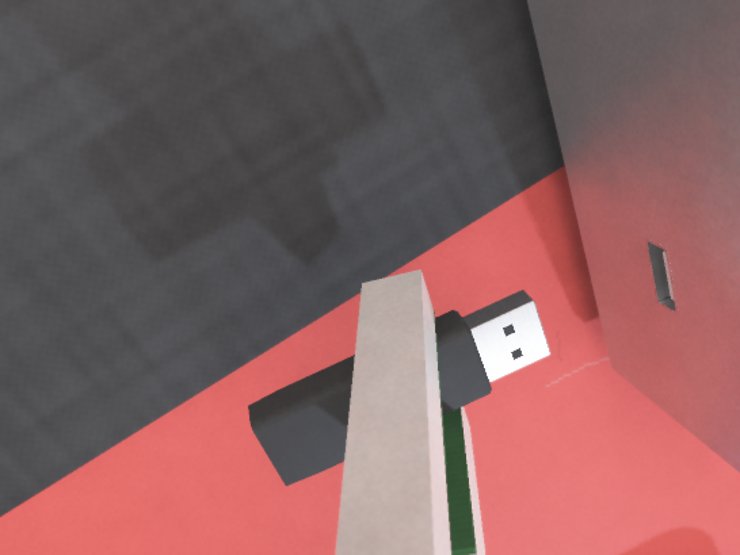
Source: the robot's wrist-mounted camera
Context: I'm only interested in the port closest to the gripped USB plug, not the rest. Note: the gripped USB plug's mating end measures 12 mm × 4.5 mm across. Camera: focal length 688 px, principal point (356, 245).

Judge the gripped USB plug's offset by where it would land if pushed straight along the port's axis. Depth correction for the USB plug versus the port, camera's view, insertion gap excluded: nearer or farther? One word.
nearer

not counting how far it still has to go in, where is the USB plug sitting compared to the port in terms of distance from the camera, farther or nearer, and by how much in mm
farther, 2.5 mm

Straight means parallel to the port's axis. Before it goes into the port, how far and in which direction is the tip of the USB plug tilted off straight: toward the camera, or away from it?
4° toward the camera

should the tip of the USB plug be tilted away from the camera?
yes

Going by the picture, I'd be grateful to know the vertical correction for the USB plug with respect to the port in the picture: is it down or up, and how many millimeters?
Down, 1.6 mm
